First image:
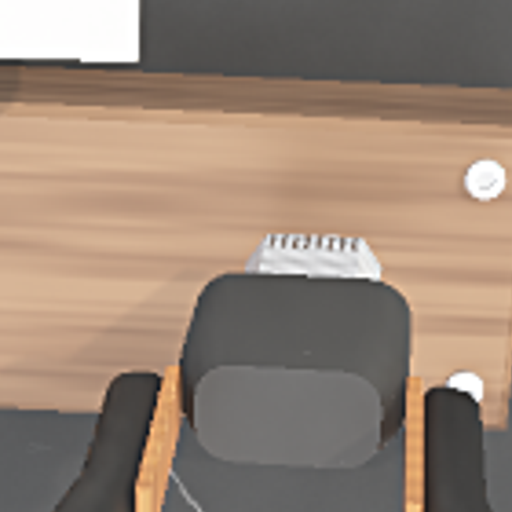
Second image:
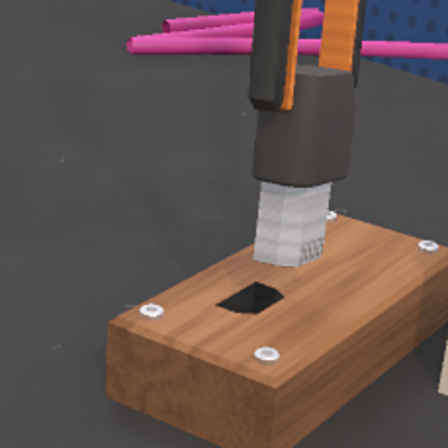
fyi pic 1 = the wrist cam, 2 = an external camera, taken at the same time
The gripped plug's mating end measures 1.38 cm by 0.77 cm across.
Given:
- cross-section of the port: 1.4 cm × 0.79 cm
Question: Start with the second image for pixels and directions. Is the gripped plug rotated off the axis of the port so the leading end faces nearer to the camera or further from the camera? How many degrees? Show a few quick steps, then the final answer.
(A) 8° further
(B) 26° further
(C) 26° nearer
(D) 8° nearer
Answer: If it were straight, the gripped plug would be seen about 67° from end-on
It's seen about 75° from end-on
Its back end leans 75 - 67 = 8° further from the camera, so its leading end points nearer to the camera
Final answer: D
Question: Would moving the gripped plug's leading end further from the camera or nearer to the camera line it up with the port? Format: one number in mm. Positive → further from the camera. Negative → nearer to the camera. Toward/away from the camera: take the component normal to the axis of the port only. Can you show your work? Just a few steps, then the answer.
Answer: The second image: leading end at (290, 258), port at (253, 299)
The first image: leading end at (314, 269), port at (305, 295)
Let g be the gap along the axis, d the offset away from the second image's camera, and s the offset to the right in the second image
s ≈ 6.0 mm
In the second image it looks 7.9 mm out along the axis: 0.9 g + 0.43 d - 0.01 s = 7.9
In the first image it looks 1.4 mm across the axis (right is positive): -0.96 d - 0.27 s = 1.4
Solving: g = 10.3 mm, d = -3.1 mm
Final answer: 3.1
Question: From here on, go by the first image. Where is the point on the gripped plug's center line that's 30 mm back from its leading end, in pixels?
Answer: (290, 401)
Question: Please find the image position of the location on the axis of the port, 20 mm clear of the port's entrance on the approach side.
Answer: (319, 366)
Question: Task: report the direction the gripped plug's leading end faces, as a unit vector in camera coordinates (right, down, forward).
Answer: [0.15, -0.35, 0.92]
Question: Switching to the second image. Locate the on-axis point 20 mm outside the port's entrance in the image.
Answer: (262, 198)
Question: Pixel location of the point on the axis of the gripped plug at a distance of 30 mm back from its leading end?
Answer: (310, 89)
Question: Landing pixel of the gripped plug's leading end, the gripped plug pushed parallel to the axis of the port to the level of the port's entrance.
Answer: (285, 309)
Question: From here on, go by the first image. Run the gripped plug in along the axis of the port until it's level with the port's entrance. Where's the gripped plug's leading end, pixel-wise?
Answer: (307, 236)
